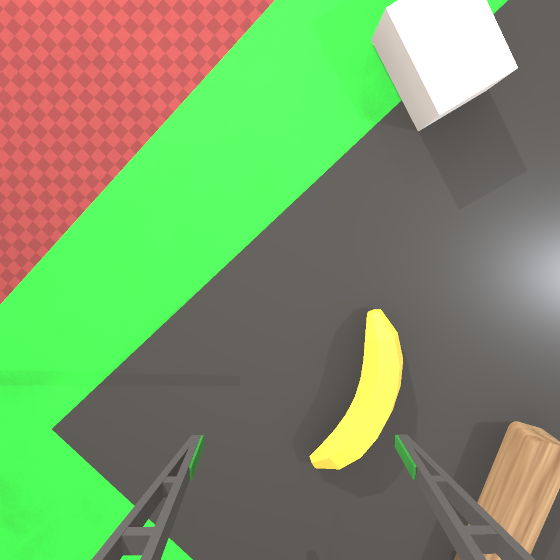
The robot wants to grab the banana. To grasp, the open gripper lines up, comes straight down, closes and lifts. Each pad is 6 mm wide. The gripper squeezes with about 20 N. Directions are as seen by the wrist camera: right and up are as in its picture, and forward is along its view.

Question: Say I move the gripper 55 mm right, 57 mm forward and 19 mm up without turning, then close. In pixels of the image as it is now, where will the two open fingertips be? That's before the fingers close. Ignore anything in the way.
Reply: (309, 368) and (449, 368)

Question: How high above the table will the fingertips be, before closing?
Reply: 7 mm

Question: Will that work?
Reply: Yes.
